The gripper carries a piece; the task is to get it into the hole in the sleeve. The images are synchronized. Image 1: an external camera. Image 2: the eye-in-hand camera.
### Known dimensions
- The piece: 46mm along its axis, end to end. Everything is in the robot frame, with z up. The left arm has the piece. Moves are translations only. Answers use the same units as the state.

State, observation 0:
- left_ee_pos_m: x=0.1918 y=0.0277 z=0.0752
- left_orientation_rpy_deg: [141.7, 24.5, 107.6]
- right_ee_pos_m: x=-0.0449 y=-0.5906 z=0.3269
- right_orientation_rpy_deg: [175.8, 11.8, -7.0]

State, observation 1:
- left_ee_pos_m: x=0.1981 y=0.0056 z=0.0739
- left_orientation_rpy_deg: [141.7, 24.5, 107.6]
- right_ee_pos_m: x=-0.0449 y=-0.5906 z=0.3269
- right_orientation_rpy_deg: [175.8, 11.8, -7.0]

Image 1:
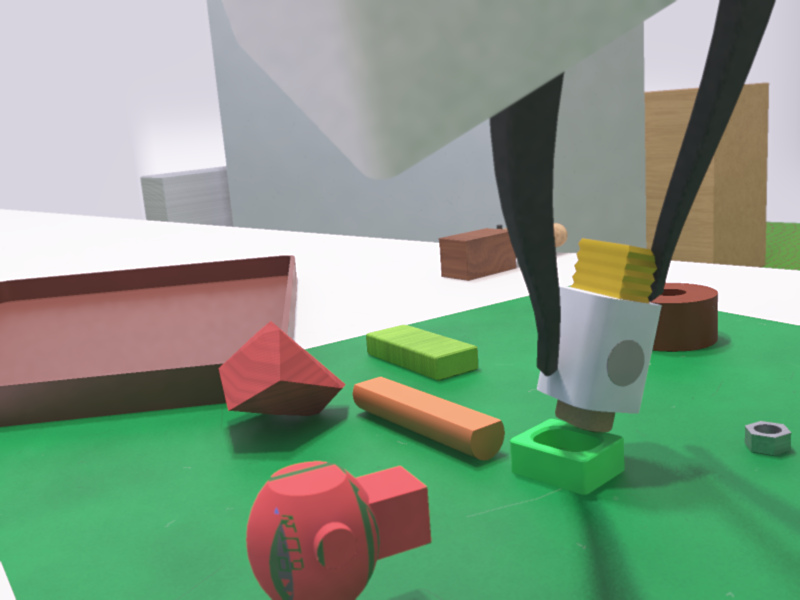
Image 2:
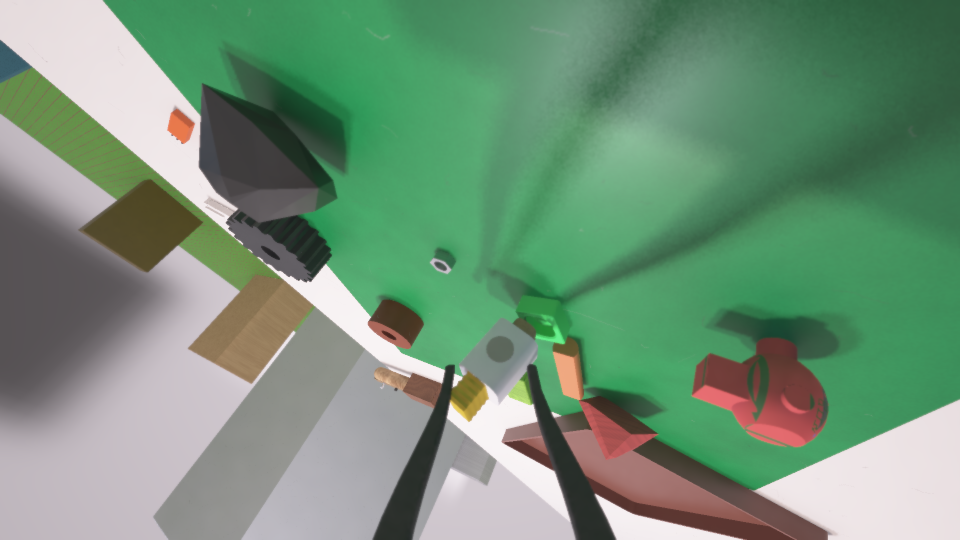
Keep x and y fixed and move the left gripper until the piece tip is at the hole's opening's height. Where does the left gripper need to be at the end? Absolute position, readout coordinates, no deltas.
x=0.1981 y=0.0056 z=0.0714

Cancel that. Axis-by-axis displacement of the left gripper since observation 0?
x=0.0063 y=-0.0221 z=-0.0013

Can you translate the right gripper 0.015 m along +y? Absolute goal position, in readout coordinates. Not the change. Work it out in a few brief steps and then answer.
Now at x=-0.0449 y=-0.5906 z=0.3269
Move by x=0.0000 y=0.0150 z=0.0000
x: -0.0449 + 0.0000 = -0.0449
y: -0.5906 + 0.0150 = -0.5756
z: 0.3269 + 0.0000 = 0.3269
=> x=-0.0449 y=-0.5756 z=0.3269
